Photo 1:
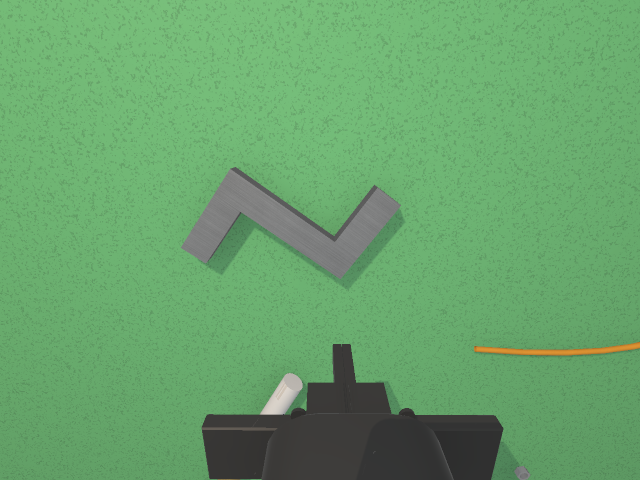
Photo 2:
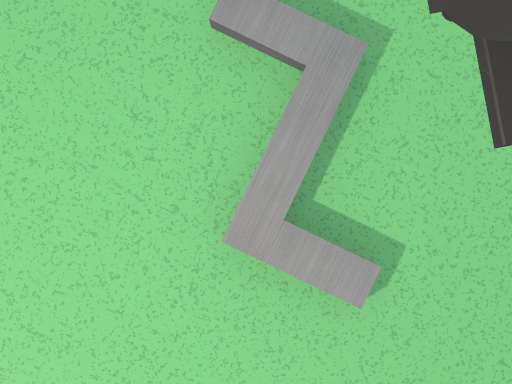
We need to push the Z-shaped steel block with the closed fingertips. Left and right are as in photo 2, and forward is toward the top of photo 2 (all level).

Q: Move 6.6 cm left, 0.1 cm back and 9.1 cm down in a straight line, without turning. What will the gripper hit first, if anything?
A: The Z-shaped steel block
